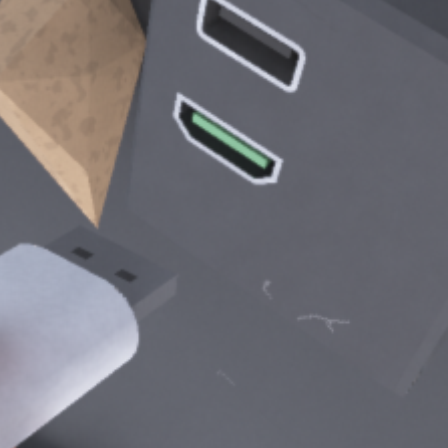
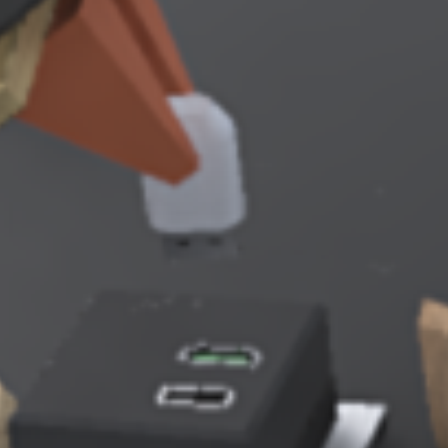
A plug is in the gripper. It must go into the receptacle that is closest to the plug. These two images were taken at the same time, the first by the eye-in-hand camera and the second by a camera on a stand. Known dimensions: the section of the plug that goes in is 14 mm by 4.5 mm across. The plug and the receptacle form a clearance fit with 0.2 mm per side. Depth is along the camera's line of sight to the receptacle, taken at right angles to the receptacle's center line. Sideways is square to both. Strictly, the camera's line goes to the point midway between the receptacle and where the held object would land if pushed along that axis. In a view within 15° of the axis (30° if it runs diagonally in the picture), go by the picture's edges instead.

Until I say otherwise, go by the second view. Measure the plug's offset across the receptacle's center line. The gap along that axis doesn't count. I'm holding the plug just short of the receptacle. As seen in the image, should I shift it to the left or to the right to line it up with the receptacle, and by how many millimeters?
To the right, 1 mm
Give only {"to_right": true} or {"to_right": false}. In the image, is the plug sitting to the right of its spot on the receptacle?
{"to_right": false}
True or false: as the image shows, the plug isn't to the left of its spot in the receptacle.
False
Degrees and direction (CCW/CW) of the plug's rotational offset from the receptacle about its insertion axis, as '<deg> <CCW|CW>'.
13 CCW
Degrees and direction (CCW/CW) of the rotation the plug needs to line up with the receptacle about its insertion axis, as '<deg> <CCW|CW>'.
13 CW
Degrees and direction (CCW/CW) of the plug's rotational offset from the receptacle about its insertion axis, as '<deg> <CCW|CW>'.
13 CCW
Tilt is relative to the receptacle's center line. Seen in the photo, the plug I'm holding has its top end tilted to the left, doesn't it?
Yes
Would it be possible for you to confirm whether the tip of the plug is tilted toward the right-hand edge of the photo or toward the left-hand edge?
It is tilted toward the right-hand edge.
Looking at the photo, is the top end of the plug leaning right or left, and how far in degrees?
Left, 2°
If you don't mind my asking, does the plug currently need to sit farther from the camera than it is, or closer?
closer
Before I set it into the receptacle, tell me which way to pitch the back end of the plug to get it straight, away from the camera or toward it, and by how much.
Away from the camera by 12°
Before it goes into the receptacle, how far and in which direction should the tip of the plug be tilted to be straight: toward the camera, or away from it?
12° toward the camera
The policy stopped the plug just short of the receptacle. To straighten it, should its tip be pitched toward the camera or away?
Its tip should be pitched toward the camera.
